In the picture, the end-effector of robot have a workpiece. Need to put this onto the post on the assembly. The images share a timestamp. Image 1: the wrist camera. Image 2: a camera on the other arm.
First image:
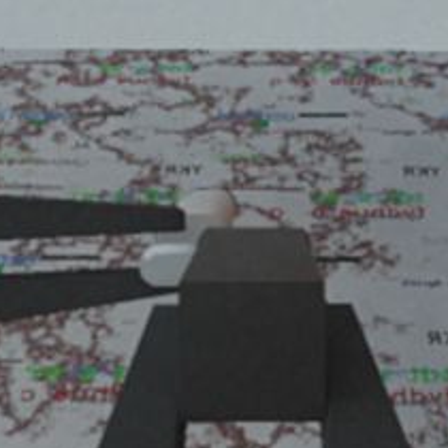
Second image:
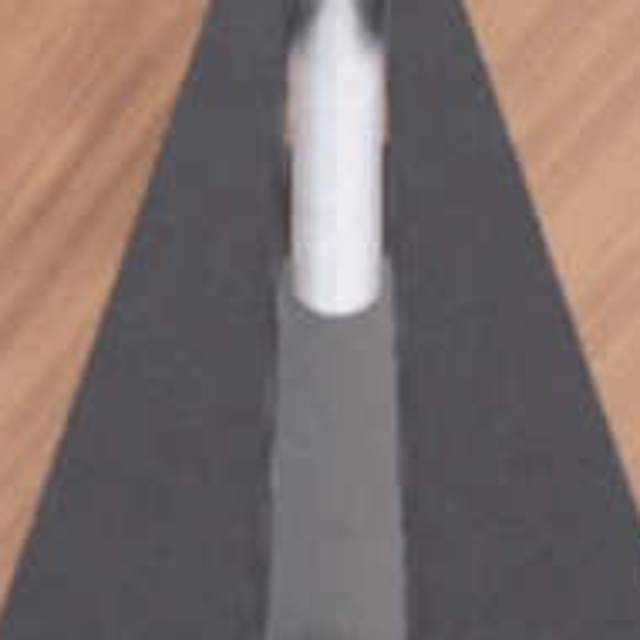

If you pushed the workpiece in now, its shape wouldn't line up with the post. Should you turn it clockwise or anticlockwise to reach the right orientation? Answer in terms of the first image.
Turn it anticlockwise.
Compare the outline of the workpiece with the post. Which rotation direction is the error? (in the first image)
Clockwise
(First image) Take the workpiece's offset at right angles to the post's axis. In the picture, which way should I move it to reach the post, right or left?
left
